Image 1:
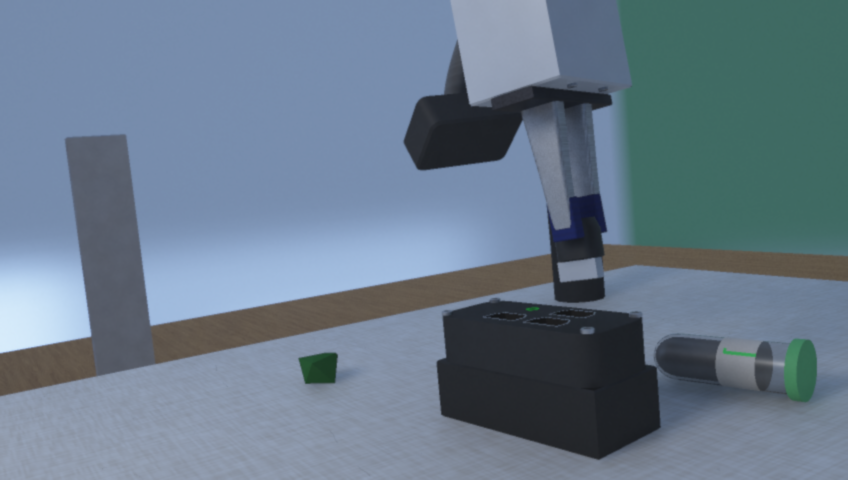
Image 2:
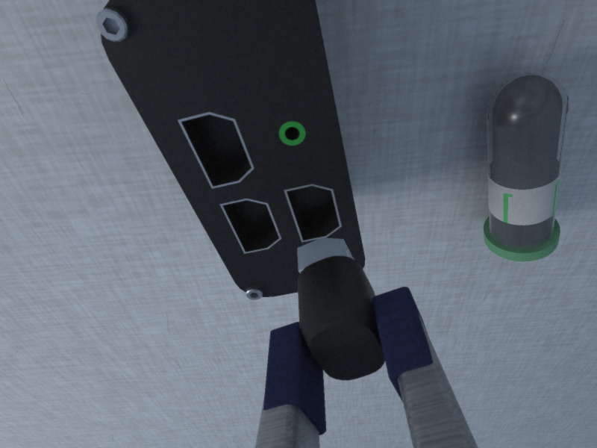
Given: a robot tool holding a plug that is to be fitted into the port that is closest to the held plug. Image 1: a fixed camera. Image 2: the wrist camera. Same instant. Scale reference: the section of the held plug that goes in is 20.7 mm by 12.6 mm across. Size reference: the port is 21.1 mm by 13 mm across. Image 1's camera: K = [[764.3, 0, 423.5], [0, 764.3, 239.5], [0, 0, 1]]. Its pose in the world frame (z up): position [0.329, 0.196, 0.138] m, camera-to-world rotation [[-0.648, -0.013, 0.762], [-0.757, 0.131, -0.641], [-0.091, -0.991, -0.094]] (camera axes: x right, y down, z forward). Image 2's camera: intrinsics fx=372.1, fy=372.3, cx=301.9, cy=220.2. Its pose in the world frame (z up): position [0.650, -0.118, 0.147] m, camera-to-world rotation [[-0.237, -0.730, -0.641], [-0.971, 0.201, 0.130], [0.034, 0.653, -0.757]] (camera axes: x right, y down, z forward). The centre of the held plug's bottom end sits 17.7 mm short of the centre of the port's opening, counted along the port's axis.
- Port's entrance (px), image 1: [574, 313]
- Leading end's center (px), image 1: [584, 279]
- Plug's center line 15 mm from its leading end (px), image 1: [579, 249]
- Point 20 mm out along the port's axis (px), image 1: [571, 274]
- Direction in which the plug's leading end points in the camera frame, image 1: [0.15, 0.99, -0.04]
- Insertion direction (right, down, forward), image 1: [0.09, 0.99, 0.09]
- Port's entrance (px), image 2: [315, 213]
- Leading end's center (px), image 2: [332, 265]
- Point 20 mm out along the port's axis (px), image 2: [319, 259]
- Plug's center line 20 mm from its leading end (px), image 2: [341, 317]
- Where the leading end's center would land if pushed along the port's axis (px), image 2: [327, 224]
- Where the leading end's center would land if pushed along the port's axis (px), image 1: [587, 313]
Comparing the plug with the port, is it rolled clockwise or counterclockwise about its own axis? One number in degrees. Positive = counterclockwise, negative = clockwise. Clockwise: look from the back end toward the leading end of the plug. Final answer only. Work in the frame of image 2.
12
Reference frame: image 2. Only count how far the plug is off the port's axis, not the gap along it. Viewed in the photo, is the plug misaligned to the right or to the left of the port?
Right
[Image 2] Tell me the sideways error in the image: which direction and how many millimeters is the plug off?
Right, 3.5 mm
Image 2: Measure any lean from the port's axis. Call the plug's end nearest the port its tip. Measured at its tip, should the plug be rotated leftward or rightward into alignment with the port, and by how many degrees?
Rightward, 2°
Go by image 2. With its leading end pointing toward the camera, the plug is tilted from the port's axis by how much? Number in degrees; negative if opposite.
-8
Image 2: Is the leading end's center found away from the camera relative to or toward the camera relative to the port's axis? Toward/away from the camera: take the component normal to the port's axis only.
Away
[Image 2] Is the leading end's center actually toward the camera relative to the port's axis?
No
